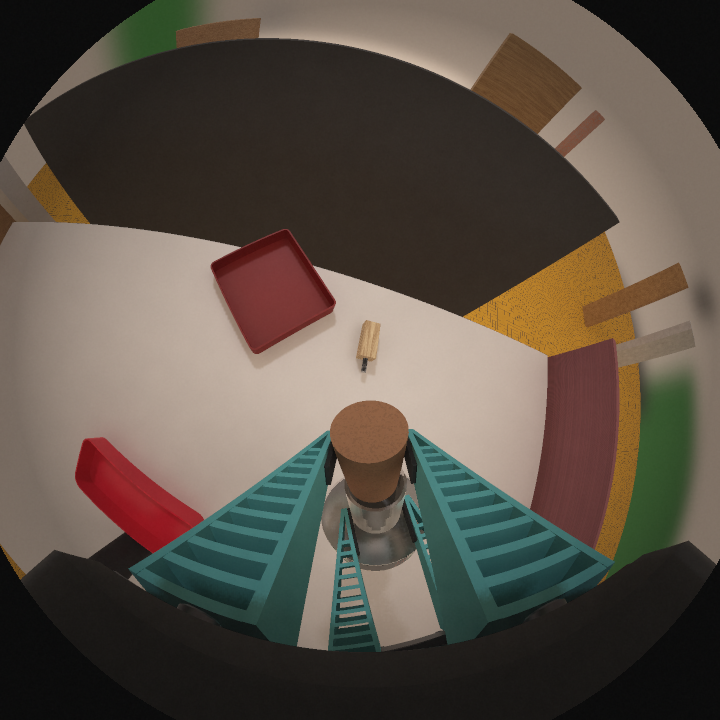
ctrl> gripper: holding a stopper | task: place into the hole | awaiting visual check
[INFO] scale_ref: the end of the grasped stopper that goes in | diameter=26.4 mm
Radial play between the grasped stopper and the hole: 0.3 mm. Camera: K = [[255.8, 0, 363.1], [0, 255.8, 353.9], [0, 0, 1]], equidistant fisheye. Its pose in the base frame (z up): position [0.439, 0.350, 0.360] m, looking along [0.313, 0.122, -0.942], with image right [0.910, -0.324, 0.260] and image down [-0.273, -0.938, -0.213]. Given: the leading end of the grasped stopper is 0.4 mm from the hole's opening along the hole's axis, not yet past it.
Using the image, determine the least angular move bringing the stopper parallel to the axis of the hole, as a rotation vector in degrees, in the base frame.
[0, 1, -1]
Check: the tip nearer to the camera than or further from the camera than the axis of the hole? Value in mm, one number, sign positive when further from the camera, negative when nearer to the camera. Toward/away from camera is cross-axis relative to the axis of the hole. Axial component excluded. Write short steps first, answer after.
Tip at (372, 480), hole at (375, 482)
Gap along the axis ≈ 0.4 mm
Pushed straight in, it lands at (372, 480)
Its miss has a component of 2.6 px further from the camera
Scale that way ≈ 1.8 px/mm
Offset = 2.6 / 1.8 = 1.4 mm
Answer: 1.4
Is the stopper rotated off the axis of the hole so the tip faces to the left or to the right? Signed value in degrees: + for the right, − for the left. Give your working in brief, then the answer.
Tip at (372, 480)
30 mm back along its center line: (370, 448)
If it were straight, that would be at (371, 447)
The difference has a component of 1.2 px to the left
At about 2.56 px/mm, that's 1.2 / 2.56 = 0.5 mm
Its tail end leans asin(0.5 / 30) = 1° that way, so its tip points to the right
Answer: 1
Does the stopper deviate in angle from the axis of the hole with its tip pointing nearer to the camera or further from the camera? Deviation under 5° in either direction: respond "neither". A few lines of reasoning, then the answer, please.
If it were straight, the stopper would be seen about 26° from end-on
It's seen about 25° from end-on
Its tail end leans 26 - 25 = 1° nearer to the camera, so its tip points further from the camera
Answer: neither
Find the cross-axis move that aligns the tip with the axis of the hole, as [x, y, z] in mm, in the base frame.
[0.7, -1.4, 1.3]
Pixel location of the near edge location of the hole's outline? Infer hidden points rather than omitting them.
(376, 508)
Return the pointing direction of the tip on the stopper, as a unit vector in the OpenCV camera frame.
[0.06, 0.80, 0.59]
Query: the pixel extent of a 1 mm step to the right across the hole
2.1
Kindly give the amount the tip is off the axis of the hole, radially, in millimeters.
2.0
